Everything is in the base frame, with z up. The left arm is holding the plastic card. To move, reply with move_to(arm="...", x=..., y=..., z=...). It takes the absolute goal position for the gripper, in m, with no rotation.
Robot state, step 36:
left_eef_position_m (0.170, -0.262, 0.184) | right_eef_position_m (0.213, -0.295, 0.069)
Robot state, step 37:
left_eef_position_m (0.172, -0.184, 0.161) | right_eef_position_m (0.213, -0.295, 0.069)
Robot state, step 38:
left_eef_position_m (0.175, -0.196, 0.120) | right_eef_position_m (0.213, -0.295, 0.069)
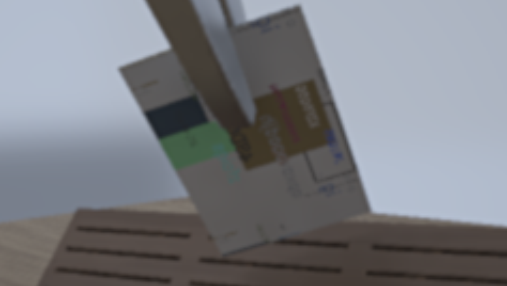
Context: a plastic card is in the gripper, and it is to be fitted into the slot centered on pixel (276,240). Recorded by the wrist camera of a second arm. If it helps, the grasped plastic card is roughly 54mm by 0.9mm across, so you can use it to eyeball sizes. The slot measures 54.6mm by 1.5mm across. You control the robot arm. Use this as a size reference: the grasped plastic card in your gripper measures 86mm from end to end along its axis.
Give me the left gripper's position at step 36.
(0.170, -0.262, 0.184)
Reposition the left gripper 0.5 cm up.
move_to(arm="left", x=0.175, y=-0.196, z=0.125)
